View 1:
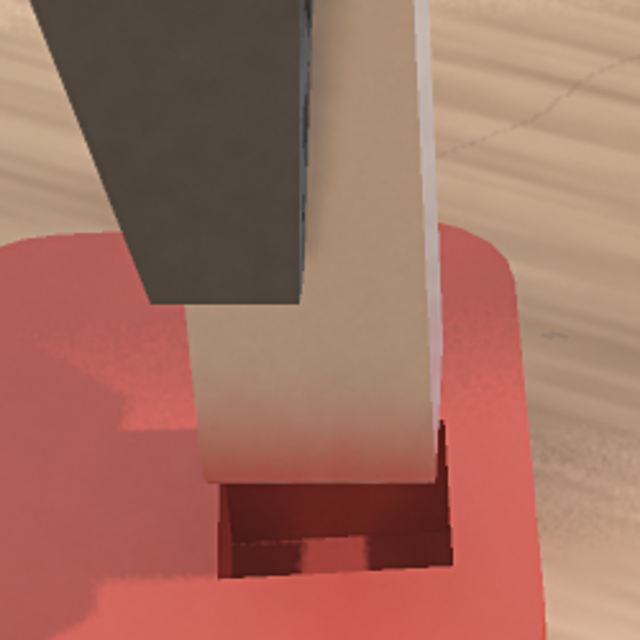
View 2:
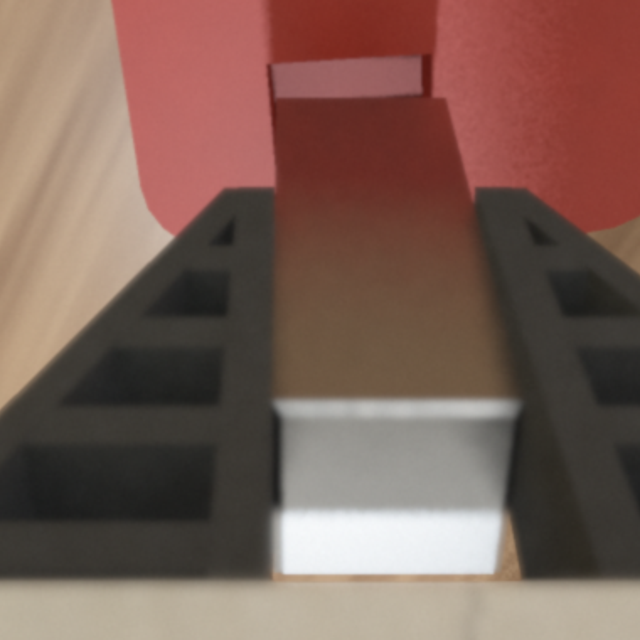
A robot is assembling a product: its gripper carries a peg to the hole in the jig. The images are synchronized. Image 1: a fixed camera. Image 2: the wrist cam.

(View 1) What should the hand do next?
Twist the peg 4 degrees anticlockwise, as seen from its tail end. Then slide it straight in.

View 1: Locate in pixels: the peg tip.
[326, 418]

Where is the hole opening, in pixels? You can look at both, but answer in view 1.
[334, 497]

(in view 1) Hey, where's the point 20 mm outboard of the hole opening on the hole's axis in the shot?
[317, 298]

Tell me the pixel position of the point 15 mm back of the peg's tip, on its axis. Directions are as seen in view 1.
[315, 264]

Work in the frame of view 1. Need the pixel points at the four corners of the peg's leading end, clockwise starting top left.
[232, 355], [433, 355], [426, 483], [215, 484]

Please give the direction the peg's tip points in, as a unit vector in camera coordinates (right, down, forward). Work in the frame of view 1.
[-0.02, 0.75, 0.66]

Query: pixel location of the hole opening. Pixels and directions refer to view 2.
[352, 131]

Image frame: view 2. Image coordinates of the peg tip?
[357, 166]

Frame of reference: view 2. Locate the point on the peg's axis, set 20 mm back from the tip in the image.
[369, 276]

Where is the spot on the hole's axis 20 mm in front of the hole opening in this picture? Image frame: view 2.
[362, 228]

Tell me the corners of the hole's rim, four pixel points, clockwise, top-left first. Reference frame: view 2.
[266, 64], [431, 53], [432, 194], [278, 203]

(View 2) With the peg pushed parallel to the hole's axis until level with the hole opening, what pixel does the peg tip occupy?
[354, 130]

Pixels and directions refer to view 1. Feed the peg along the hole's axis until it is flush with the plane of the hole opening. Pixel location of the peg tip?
[333, 495]

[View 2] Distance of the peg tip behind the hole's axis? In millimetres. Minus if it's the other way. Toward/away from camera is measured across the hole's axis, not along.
0
